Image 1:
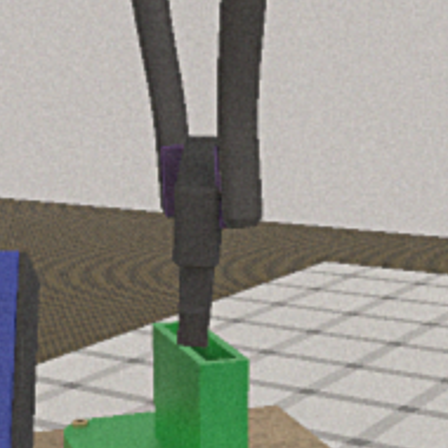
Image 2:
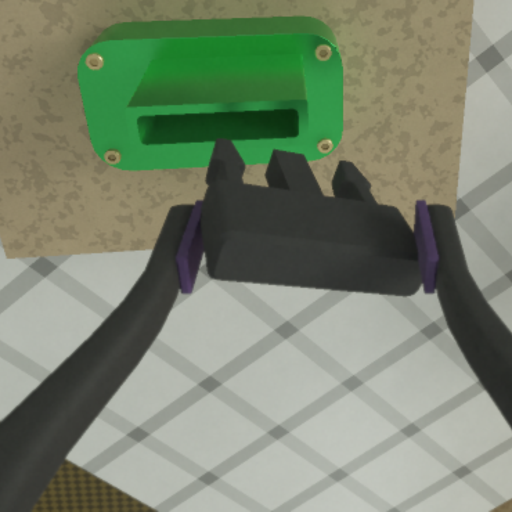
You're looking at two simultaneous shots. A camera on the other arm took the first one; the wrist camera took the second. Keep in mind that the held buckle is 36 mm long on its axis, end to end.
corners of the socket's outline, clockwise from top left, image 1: (162, 324), (190, 321), (237, 358), (206, 361)
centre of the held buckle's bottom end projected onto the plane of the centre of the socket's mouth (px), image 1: (196, 357)
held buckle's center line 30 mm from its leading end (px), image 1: (201, 188)
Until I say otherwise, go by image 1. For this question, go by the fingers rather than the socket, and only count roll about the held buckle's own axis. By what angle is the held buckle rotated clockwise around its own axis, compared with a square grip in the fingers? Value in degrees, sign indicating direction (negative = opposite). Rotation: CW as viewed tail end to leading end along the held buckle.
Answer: 20
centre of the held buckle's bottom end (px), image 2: (283, 163)
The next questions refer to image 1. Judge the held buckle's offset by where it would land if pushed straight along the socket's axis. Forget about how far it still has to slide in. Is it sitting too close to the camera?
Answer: Yes
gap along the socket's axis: 9.8 mm
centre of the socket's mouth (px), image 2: (219, 126)
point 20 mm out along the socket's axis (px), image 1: (196, 258)
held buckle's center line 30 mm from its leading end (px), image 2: (318, 246)
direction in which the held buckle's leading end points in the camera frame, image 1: [-0.04, 0.90, 0.44]
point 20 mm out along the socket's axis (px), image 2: (210, 172)
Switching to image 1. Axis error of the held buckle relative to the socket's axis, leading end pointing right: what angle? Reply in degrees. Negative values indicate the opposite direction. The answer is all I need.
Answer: -3
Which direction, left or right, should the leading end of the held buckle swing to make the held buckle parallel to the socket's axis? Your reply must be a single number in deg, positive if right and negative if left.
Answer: 3
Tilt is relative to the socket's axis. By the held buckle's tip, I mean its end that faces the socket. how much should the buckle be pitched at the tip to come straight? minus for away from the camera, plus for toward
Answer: +11°
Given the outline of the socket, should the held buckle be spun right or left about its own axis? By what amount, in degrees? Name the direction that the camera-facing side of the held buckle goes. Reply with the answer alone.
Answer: right, 20 deg
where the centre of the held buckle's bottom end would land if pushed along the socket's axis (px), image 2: (283, 142)
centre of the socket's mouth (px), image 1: (197, 340)
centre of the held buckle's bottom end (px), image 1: (196, 315)
